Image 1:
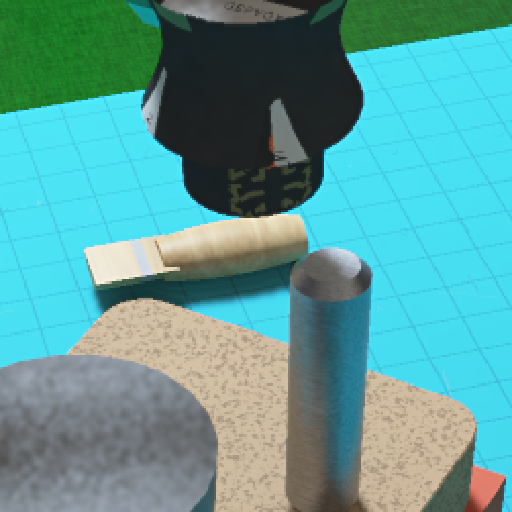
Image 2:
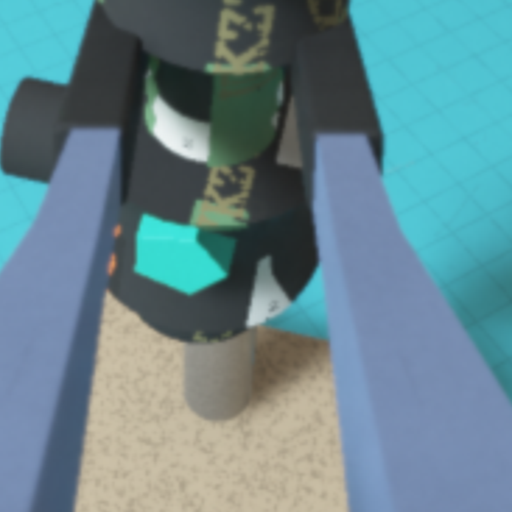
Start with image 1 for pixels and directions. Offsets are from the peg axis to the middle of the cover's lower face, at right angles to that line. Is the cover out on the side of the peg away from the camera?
Yes

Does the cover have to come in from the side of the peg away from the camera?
Yes

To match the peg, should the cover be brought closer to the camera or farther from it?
Closer

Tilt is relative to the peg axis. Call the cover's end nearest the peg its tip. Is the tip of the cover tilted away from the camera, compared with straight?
Yes

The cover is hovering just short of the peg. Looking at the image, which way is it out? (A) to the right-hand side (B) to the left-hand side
B

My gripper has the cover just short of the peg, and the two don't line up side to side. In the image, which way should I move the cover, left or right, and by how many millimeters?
Right, 13 mm
